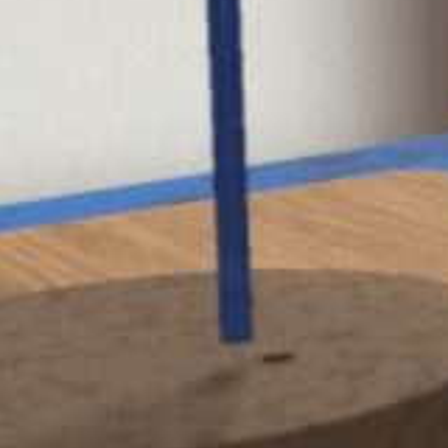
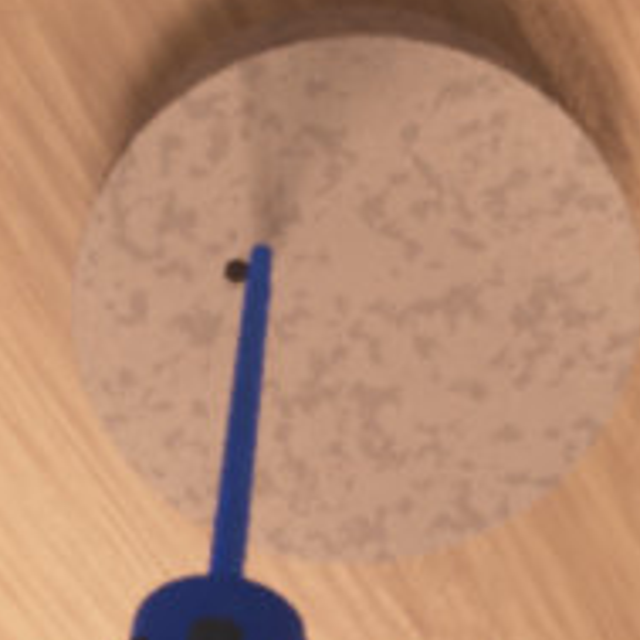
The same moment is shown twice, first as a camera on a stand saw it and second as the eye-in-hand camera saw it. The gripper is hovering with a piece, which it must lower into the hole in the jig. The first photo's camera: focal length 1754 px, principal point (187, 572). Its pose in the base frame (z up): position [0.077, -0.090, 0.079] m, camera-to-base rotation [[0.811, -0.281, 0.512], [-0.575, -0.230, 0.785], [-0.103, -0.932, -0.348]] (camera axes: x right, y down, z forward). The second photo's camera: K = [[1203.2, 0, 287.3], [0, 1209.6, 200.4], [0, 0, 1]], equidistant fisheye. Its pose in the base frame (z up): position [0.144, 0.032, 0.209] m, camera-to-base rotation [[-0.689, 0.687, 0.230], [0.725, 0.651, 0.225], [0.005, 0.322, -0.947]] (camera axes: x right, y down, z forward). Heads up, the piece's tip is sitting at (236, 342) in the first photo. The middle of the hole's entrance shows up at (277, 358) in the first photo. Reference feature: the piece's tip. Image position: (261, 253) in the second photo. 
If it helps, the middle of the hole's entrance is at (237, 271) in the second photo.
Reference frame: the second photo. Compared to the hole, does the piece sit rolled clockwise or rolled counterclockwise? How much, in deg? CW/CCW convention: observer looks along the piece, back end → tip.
Unclear from this view: somewhere between 28.0° clockwise and 6.0° counterclockwise. I'd look again from closer, or from another side.
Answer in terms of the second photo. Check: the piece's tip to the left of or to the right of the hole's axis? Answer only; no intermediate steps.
Right
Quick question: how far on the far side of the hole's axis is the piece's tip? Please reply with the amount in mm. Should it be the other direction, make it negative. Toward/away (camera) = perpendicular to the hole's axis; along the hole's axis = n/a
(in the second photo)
-4.7
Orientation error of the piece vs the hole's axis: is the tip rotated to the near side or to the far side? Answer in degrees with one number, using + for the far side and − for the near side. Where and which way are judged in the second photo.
-6.2
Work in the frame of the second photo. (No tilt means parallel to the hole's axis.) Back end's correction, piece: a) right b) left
a
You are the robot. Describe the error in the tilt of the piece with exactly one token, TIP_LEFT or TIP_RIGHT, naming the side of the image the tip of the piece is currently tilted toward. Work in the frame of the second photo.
TIP_RIGHT
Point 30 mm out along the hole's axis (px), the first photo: (255, 106)
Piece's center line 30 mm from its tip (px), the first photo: (226, 81)
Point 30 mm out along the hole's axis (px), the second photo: (229, 352)
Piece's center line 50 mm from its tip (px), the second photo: (240, 441)
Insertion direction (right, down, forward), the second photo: [0.00, -0.32, 0.95]
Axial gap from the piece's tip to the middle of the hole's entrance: 3.4 mm
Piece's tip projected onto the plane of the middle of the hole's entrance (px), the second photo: (262, 245)
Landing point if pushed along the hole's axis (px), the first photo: (239, 369)
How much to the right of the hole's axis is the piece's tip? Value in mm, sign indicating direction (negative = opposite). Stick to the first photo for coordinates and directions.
-4.8
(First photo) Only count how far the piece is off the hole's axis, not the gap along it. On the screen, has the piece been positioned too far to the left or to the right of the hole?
It has been positioned too far to the left.
